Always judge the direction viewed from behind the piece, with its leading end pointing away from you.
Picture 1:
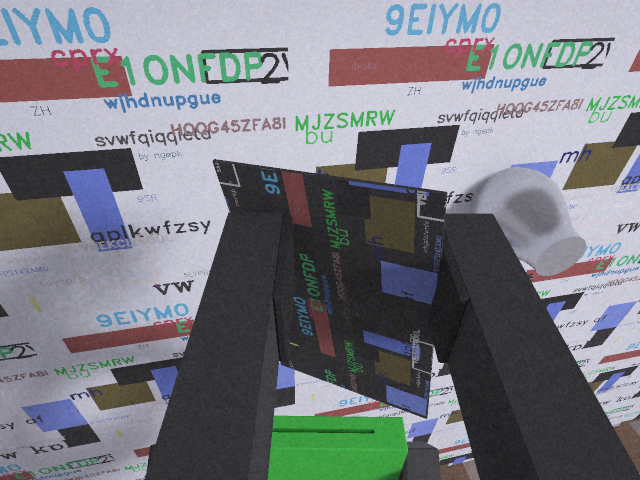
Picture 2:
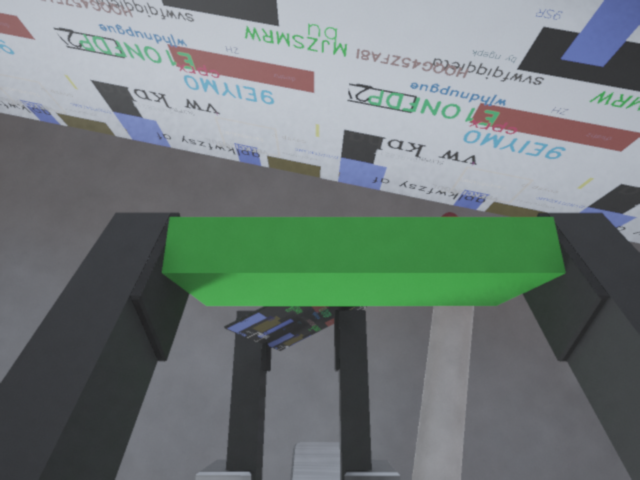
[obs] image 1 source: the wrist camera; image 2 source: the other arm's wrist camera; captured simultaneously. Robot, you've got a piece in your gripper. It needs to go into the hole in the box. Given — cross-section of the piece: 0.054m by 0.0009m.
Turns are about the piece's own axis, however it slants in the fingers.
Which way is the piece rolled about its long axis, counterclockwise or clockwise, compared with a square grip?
Clockwise
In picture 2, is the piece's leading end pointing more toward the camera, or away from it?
Toward
